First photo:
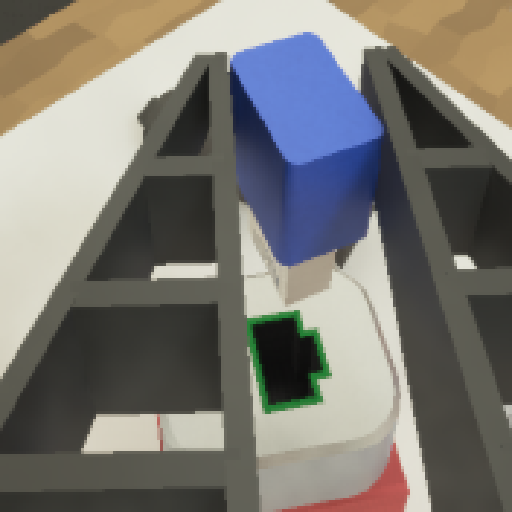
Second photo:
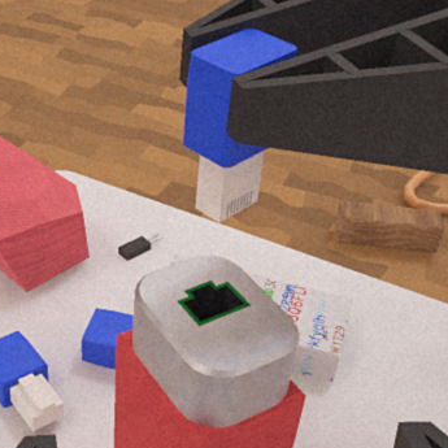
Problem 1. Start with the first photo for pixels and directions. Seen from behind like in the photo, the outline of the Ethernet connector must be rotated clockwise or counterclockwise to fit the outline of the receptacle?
clockwise
